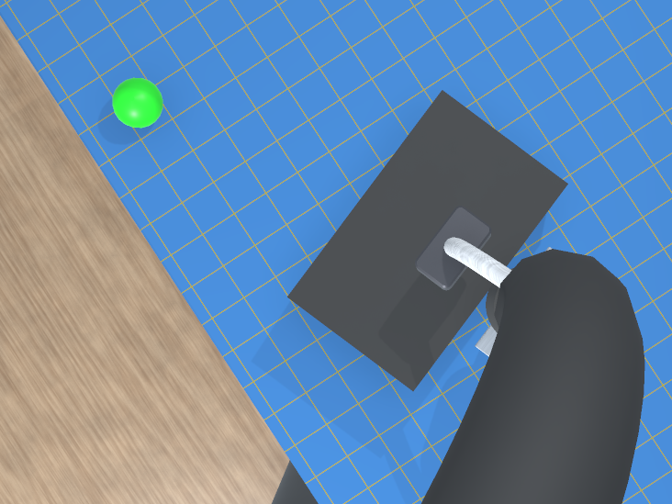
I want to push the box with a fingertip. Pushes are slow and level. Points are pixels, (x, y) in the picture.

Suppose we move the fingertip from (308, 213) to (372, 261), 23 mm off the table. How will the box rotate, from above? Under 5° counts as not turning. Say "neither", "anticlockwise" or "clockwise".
anticlockwise
